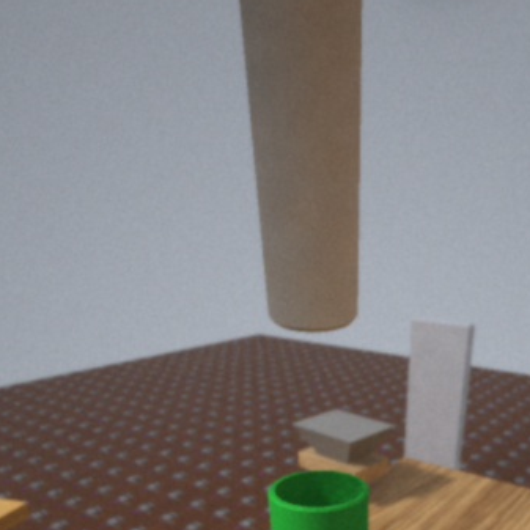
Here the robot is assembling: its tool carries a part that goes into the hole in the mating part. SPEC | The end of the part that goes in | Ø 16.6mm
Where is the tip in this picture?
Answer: (313,318)

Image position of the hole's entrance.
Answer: (318,488)

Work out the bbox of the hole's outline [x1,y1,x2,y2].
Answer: [274, 471, 362, 507]

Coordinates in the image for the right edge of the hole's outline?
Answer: (362,486)

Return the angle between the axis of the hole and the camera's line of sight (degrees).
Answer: 66°

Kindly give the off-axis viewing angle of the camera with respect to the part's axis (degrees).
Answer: 72°

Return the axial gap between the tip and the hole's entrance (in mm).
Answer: 29.4 mm

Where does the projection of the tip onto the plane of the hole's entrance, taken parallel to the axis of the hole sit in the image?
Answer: (319,466)

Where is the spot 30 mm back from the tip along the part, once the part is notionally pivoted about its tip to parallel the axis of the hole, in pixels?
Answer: (304,113)

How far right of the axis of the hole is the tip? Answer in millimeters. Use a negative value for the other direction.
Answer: 0.4

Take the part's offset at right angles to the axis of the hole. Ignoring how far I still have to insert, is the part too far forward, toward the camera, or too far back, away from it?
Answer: It's too far back.

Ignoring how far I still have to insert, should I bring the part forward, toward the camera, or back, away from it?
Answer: I should bring it forward.

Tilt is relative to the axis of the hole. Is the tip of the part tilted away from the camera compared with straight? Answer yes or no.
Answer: yes
